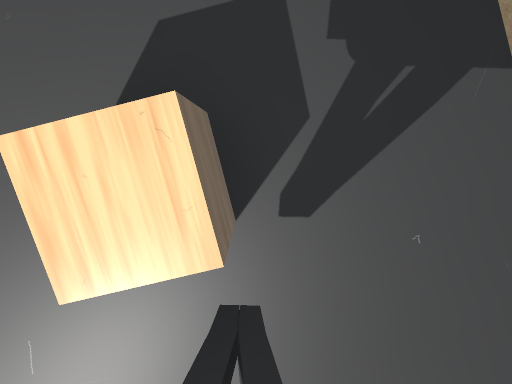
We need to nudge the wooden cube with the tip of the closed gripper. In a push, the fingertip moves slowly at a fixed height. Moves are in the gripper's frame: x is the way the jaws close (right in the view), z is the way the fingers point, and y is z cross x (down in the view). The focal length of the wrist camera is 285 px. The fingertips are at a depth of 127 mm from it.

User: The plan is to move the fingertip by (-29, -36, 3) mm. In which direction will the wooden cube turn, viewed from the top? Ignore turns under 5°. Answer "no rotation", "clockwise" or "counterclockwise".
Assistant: no rotation

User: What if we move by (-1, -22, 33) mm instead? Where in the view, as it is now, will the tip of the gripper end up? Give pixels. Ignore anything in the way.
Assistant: (240, 242)

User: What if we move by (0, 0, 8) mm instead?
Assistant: (241, 306)
